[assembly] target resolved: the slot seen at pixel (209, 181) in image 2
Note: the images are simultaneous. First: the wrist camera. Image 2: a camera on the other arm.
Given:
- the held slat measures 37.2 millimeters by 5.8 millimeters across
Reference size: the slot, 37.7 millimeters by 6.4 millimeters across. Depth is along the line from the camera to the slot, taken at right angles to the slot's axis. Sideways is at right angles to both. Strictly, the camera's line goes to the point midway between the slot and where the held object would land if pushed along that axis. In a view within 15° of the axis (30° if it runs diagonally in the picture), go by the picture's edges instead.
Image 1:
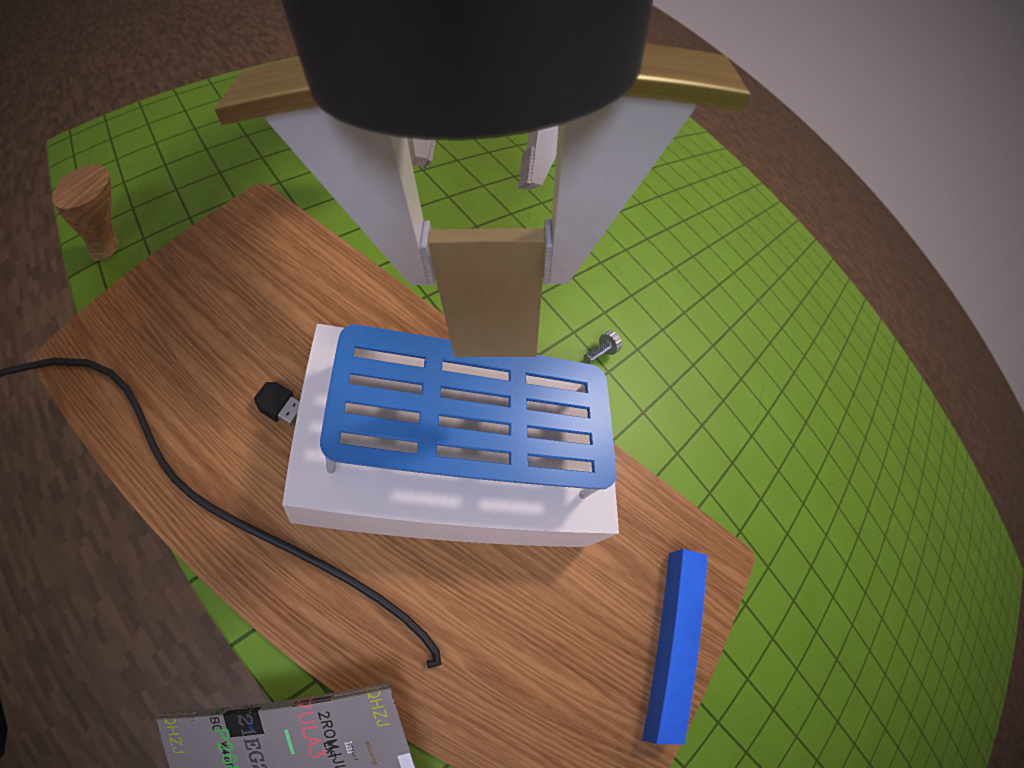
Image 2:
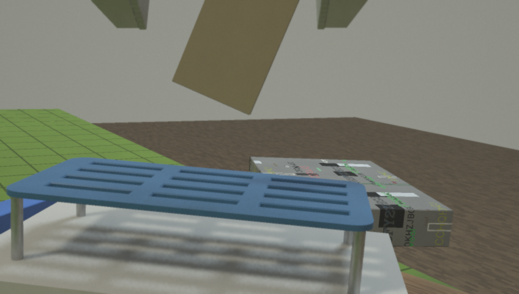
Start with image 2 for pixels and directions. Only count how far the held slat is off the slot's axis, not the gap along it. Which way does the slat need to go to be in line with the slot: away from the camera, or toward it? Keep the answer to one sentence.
It needs to go away from the camera.

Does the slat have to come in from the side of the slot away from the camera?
No

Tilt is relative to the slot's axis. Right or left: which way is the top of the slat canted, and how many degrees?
Right, 20 degrees

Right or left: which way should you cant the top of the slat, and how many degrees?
Left, 20 degrees

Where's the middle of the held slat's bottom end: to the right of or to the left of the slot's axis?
left

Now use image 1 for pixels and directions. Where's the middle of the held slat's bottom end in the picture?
(495, 351)

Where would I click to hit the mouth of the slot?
(475, 424)

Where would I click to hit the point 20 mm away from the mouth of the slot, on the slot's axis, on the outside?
(486, 408)

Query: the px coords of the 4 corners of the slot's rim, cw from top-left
(439, 413), (510, 423), (510, 434), (438, 425)

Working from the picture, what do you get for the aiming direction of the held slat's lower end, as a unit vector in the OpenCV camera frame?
[0.01, 0.41, 0.91]

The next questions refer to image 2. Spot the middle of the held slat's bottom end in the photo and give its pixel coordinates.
(211, 98)

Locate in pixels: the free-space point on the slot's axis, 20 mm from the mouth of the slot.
(211, 140)

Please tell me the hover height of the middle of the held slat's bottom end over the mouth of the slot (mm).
42 mm

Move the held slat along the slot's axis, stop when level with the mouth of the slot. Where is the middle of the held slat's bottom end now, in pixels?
(206, 190)

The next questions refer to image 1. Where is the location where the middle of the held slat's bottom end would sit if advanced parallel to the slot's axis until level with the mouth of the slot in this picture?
(471, 392)
